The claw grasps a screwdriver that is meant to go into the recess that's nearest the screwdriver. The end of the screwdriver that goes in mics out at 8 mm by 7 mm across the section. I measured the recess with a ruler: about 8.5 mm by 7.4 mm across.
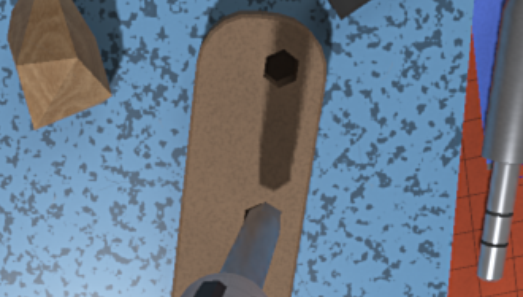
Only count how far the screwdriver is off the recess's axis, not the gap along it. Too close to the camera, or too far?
Too close.

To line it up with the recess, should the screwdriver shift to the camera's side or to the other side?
the other side

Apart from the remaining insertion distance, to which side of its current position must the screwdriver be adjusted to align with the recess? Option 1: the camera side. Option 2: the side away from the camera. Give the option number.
2

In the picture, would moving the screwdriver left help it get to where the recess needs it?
Yes

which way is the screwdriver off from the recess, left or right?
right

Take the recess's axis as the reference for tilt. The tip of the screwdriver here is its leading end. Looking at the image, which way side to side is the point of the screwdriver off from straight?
Right

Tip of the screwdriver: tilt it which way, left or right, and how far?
7° to the left

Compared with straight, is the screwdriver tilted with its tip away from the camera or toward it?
It's tilted with its tip away from the camera.

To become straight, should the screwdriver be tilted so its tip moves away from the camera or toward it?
It should be tilted so its tip moves toward the camera.

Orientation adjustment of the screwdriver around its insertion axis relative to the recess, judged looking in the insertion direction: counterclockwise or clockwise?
clockwise
